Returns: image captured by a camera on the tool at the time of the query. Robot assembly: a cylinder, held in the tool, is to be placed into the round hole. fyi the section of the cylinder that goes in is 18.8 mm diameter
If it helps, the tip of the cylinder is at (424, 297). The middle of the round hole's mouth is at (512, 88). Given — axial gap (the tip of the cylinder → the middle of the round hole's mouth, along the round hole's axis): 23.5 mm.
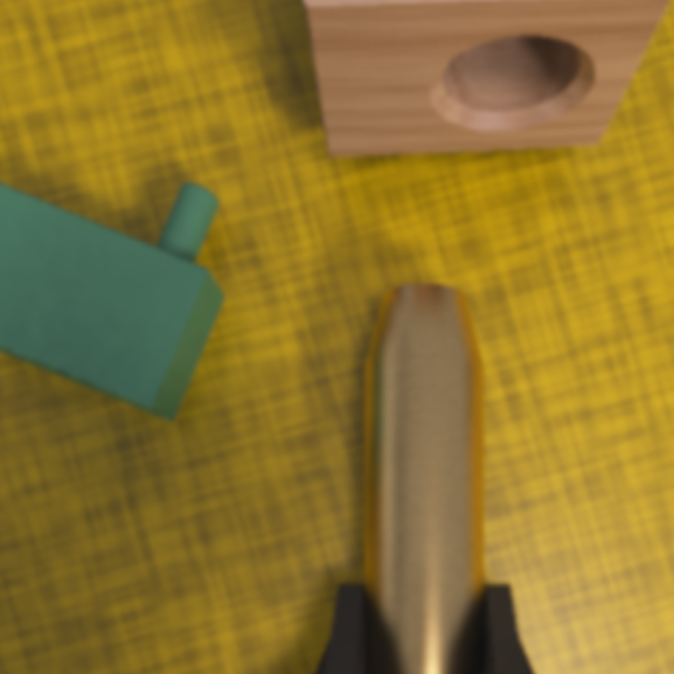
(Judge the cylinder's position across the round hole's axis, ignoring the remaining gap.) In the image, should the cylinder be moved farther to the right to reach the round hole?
Yes
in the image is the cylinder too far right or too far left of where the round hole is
too far left
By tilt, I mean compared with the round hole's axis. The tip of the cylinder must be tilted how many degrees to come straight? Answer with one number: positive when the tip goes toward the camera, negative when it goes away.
+2°
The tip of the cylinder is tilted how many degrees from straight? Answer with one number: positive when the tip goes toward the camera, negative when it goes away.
-2°
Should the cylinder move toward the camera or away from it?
toward
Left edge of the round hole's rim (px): (443, 95)
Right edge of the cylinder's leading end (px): (465, 296)
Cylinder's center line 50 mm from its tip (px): (424, 613)
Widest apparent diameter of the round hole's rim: 139 px
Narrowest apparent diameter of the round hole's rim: 77 px
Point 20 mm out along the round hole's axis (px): (521, 230)
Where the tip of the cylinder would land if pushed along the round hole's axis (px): (415, 151)
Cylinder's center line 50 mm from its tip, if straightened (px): (444, 612)
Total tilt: 4°
